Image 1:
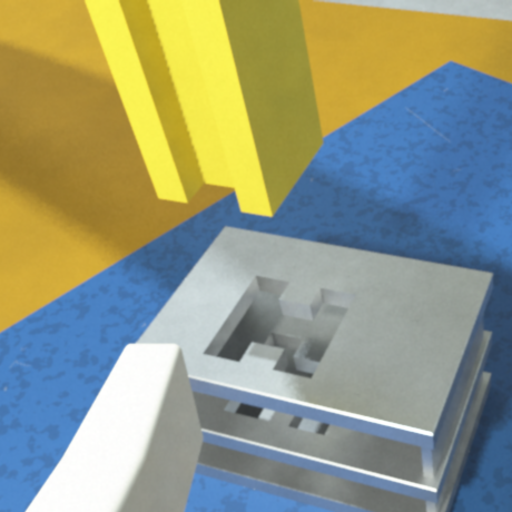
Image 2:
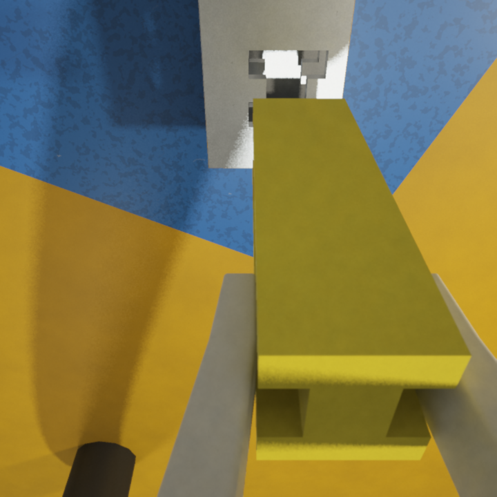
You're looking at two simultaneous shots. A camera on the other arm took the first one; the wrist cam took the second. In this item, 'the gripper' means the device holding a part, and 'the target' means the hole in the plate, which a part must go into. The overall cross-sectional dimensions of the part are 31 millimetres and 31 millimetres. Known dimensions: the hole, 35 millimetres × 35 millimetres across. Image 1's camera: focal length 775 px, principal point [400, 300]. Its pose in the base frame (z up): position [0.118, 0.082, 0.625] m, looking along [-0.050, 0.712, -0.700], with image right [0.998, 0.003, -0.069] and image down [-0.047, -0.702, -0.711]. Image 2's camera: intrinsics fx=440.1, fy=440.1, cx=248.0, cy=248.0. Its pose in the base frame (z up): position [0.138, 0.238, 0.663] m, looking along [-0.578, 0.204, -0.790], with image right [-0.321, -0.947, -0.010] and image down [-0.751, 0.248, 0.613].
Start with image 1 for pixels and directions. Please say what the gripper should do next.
It's lined up and straight, so push it straight in.
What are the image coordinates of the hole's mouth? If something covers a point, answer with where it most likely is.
[281, 323]
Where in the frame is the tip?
[243, 169]
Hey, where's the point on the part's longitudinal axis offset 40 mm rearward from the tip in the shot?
[202, 16]
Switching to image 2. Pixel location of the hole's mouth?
[286, 90]
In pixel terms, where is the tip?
[295, 141]
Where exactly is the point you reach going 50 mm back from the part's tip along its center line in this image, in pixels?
[311, 220]
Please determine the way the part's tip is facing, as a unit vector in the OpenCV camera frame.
[0.00, -0.62, 0.79]
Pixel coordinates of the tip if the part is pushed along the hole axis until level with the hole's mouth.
[286, 89]
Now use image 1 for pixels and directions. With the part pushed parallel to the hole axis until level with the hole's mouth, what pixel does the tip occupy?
[282, 323]
